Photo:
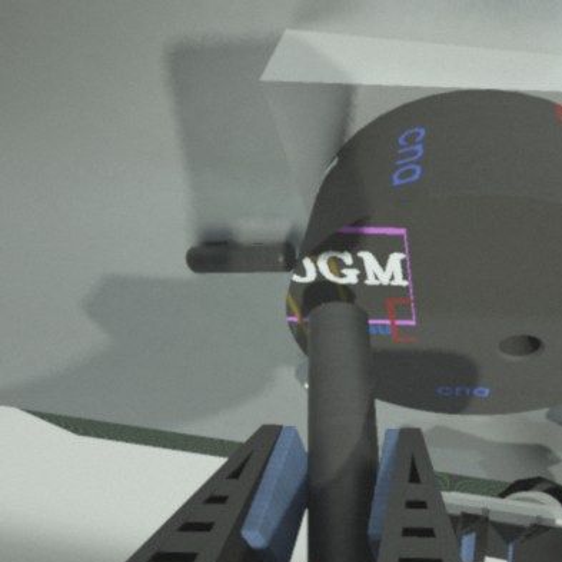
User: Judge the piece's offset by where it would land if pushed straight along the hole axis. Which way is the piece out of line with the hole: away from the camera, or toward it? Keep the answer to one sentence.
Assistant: It is out of line toward the camera.
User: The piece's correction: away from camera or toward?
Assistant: Away from the camera.
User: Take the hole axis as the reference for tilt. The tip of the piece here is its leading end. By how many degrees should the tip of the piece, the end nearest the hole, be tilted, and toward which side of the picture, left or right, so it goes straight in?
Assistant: 10.6° to the right
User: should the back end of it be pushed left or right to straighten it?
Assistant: left
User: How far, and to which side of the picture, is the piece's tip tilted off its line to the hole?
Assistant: 10.6° to the left
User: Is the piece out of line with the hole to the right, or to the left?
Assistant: left
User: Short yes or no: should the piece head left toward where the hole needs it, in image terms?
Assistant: No
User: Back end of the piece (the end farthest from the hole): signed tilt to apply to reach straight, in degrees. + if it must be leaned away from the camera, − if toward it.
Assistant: -2.7°
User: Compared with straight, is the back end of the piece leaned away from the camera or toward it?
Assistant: Away from the camera
